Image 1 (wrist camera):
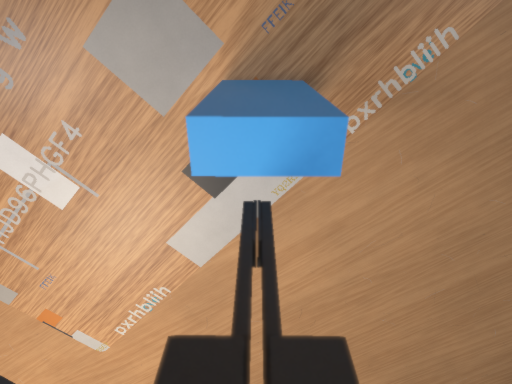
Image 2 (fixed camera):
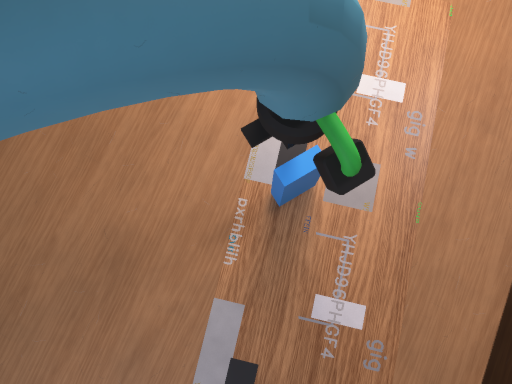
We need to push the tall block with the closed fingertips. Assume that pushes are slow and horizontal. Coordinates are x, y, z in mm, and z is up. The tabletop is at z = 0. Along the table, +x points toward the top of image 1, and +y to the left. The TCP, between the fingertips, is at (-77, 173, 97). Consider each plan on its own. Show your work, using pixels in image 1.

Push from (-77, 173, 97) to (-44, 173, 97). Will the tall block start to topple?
Center of mass: (263, 113)
Path: (257, 212) to (257, 123)
The push is 97 mm up, and the edge of the base is 10 mm past the center of mass.
Tipping takes table friction over about 0.1, and most tables have more.
Answer: Yes.

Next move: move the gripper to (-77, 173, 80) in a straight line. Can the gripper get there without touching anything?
Path of the gripper's tip: (257, 212) to (257, 192)
Height above the table: 97 mm to 80 mm
Nothing is in the way.
Answer: Yes
